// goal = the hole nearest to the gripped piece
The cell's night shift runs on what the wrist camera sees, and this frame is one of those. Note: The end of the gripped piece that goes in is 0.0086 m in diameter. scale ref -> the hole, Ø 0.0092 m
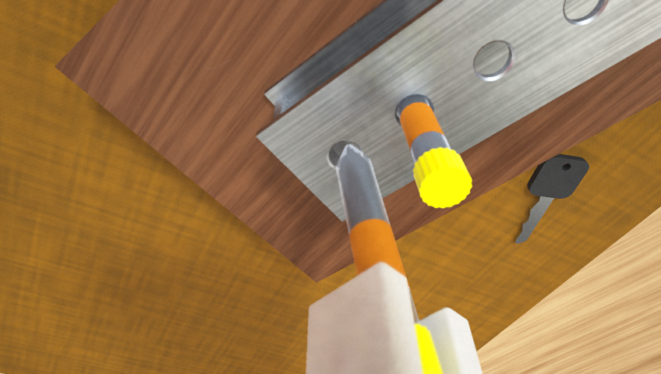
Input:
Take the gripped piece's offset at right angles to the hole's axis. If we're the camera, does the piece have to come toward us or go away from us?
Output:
away from us

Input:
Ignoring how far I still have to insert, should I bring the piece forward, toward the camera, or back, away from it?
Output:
I should bring it back.

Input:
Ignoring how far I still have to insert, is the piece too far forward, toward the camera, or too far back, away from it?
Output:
It's too far forward.

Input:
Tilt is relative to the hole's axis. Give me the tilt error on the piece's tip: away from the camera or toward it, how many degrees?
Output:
Toward the camera, 5°

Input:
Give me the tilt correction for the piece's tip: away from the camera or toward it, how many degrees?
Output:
Away from the camera, 5°

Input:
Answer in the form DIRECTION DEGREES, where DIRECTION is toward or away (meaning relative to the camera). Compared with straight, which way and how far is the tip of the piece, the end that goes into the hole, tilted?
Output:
toward 5

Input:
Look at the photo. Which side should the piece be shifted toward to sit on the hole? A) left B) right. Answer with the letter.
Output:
A

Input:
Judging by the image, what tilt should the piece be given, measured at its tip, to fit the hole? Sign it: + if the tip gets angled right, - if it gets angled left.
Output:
4°

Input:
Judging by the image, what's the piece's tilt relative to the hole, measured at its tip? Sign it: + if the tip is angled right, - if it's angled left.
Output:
-4°
